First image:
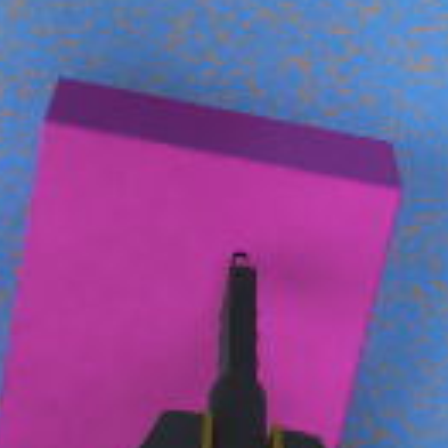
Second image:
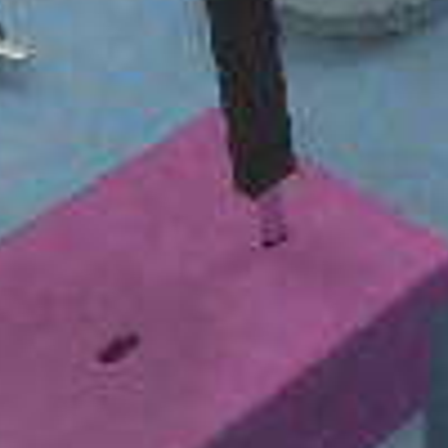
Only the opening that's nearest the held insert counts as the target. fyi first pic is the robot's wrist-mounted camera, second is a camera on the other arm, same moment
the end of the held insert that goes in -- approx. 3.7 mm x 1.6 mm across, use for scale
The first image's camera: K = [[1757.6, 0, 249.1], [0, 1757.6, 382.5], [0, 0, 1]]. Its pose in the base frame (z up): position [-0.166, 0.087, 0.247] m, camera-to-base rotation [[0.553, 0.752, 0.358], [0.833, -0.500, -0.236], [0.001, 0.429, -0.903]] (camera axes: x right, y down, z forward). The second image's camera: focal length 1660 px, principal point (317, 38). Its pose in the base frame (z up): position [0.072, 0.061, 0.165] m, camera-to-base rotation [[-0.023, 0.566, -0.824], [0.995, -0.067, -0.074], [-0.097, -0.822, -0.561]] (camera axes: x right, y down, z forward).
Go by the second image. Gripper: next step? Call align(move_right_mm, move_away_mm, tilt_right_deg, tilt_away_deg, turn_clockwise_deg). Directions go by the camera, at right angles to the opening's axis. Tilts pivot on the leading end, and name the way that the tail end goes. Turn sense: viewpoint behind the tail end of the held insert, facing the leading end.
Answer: align(0.0, 0.0, 0, 0, 0)
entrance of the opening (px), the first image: (238, 265)
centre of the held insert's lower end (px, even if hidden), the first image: (238, 265)
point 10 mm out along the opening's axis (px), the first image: (238, 292)
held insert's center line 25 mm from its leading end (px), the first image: (237, 339)
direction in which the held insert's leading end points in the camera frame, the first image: [0.00, -0.43, 0.90]
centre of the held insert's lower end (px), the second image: (274, 238)
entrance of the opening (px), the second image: (275, 239)
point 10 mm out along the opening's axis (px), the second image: (266, 180)
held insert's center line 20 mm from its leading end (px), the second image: (256, 117)
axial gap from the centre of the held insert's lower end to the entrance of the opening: 0.1 mm
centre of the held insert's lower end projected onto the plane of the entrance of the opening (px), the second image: (275, 239)
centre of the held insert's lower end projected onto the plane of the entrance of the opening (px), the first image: (238, 265)
